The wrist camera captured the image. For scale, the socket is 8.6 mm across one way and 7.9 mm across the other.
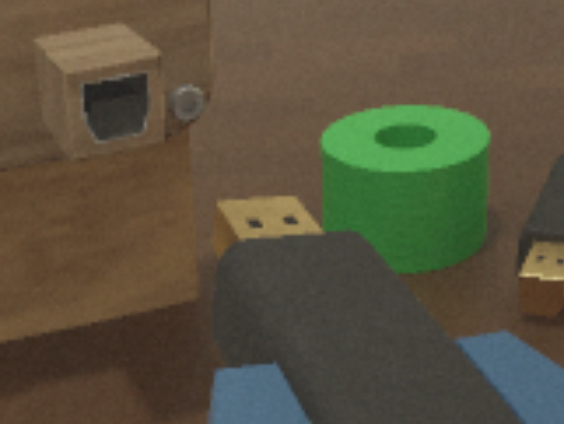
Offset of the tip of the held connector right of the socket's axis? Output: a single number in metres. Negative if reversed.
0.0022

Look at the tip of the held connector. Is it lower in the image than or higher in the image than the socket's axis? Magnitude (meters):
Lower, 0.0007 m

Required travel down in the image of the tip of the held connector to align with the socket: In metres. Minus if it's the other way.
-0.0007

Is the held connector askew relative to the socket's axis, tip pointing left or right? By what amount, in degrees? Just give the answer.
Right, 6°

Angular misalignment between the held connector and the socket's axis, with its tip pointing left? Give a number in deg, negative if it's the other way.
-6

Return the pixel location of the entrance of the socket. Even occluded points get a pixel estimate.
(117, 108)

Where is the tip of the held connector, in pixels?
(251, 231)

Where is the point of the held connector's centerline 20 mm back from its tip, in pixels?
(318, 333)

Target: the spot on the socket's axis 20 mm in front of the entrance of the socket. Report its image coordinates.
(168, 161)

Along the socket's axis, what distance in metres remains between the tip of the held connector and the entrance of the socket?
0.0390 m

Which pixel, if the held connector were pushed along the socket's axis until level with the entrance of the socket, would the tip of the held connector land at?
(133, 112)

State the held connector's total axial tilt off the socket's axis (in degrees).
6°
